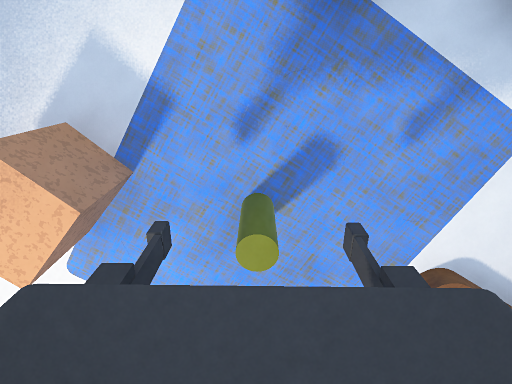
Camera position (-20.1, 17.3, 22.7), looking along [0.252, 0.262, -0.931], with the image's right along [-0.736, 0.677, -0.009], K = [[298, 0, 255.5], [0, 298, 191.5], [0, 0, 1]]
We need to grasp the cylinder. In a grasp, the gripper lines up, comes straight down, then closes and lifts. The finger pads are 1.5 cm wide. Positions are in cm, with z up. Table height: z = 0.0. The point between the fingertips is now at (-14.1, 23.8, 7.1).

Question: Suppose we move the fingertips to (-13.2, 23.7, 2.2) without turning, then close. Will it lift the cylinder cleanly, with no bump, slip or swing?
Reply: Yes

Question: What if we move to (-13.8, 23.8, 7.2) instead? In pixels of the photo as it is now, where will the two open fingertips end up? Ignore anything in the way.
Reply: (166, 238) and (339, 240)

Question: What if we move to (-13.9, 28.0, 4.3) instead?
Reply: (223, 255) and (366, 256)

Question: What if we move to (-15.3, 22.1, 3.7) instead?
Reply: (176, 182) and (329, 184)

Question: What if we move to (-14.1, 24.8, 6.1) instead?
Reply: (186, 236) and (348, 237)

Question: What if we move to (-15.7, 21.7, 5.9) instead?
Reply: (166, 185) and (338, 186)

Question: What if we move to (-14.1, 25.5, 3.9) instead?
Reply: (201, 227) and (346, 228)

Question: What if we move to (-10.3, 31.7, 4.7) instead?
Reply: (223, 314) and (357, 316)

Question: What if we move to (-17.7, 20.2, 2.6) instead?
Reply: (183, 134) and (336, 136)
